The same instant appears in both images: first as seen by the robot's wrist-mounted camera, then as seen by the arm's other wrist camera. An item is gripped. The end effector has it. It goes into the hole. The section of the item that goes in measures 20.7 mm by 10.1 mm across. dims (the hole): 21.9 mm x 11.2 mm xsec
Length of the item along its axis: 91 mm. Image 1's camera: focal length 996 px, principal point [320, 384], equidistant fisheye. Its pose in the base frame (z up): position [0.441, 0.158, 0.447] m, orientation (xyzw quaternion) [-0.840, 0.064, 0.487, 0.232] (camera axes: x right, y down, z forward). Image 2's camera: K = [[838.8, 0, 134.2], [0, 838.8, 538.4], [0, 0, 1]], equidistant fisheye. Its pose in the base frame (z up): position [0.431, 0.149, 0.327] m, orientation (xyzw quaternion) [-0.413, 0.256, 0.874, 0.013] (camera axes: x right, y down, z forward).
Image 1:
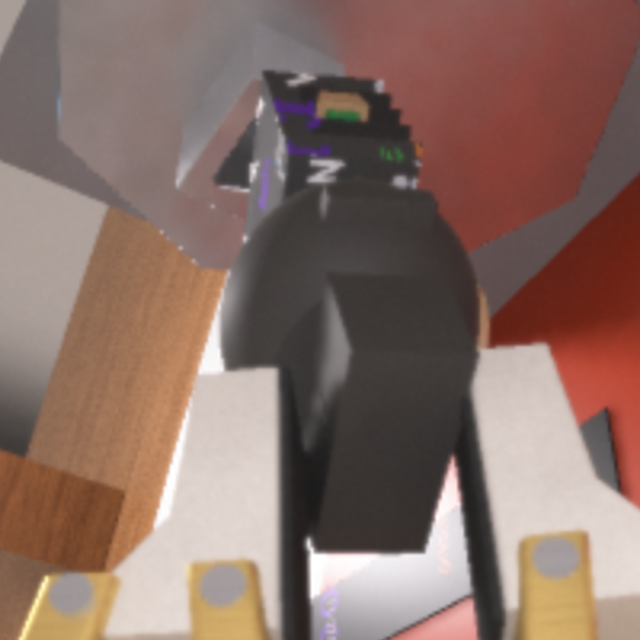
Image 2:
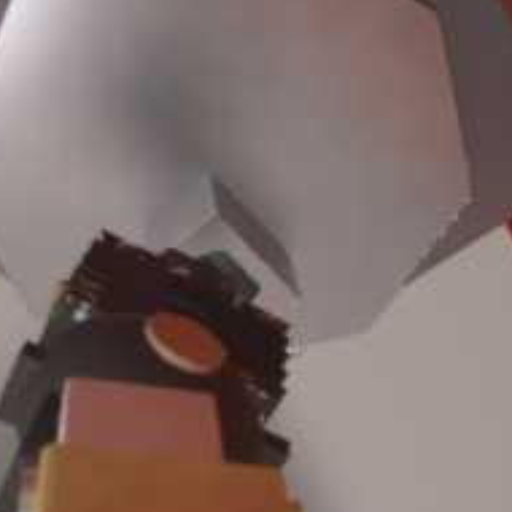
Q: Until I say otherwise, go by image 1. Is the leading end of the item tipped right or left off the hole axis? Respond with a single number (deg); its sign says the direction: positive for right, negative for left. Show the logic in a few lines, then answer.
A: Leading end at [292, 146]
50 mm back along its center line: [334, 278]
If it were straight, that would be at [296, 337]
The difference has a component of 36.2 px right
At about 6.7 px/mm, that's 36.2 / 6.7 = 5.4 mm
Its back end leans asin(5.4 / 50) = 6° that way, so its leading end points left
Final answer: -6
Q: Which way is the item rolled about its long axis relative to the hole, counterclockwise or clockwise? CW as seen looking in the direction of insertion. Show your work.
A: Across its leading end, its midline runs from [267, 144] to [317, 147]
Matched to the hole, that would run from [270, 135] to [314, 156]
So it's rolled about 23° counterclockwise
Final answer: counterclockwise
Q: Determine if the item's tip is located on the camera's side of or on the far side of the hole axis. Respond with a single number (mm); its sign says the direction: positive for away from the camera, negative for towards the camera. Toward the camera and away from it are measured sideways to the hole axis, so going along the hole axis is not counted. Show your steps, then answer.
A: Image 1: leading end at [292, 146], hole at [259, 157]
Image 2: leading end at [189, 277], hole at [225, 282]
Let g be the gap along the axis, d the offset away from image 1's camera, and s the offset to the right in image 1
s ≈ 6.5 mm
In image 1 it looks -2.2 mm out along the axis: 0.59 g + 0.81 d - 0.02 s = -2.2
In image 2 it looks -7.8 mm across the axis (right is positive): 0.89 d + 0.46 s = -7.8
Solving: g = 13.1 mm, d = -12.1 mm
Final answer: -12.1
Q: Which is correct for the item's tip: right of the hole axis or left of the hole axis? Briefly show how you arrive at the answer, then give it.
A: Leading end at [292, 146], hole at [259, 157]
Gap along the axis ≈ 13.2 mm
Pushed straight in, it lands at [292, 108]
Its miss has a component of 31.9 px right
Scale that way ≈ 4.93 px/mm
Offset = 31.9 / 4.93 = 6.5 mm
Final answer: right
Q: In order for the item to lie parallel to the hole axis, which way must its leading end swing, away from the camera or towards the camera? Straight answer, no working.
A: towards
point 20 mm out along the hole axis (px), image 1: [258, 218]
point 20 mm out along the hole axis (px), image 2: [232, 330]
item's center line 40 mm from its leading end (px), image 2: [160, 359]
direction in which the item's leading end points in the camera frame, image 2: [0.18, -0.64, 0.75]
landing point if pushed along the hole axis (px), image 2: [186, 248]
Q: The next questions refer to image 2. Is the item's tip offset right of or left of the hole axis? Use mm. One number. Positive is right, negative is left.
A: -8.2
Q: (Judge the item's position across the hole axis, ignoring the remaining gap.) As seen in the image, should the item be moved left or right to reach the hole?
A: Right
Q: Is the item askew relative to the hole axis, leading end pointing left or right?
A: right
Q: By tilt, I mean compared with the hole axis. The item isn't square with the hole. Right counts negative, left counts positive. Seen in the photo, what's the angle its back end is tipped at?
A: 9°
